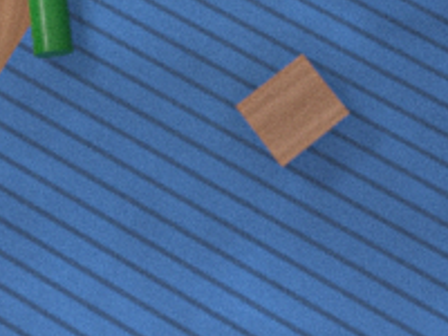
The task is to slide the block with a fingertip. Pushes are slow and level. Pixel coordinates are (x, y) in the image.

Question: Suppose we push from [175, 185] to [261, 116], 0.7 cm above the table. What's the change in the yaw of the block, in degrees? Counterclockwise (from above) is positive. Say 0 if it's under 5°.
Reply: -26
